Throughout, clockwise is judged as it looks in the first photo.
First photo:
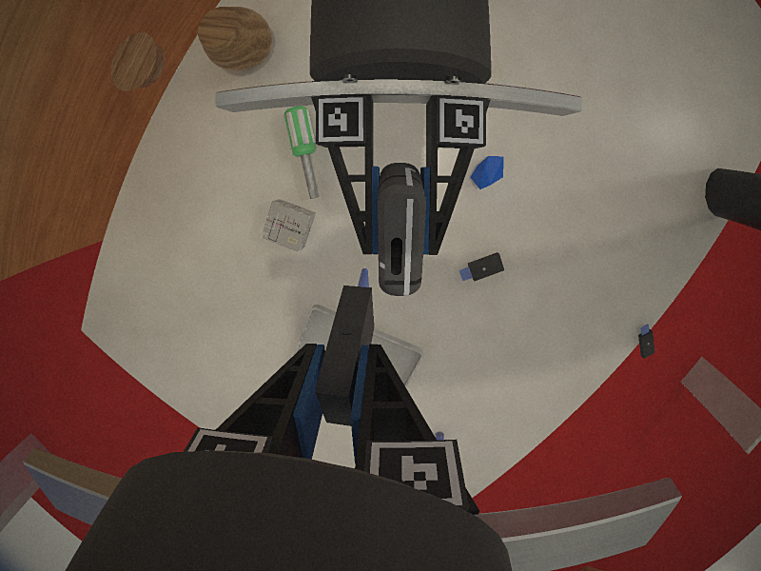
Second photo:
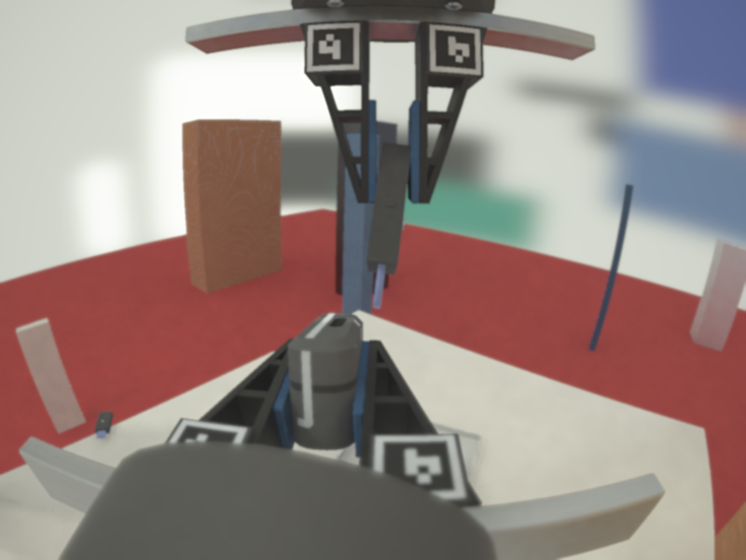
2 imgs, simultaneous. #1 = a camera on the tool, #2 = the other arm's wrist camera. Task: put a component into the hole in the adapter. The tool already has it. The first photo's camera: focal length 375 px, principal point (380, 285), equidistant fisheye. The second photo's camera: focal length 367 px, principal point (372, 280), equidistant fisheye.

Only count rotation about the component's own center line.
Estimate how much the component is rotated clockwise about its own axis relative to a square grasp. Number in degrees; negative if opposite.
0
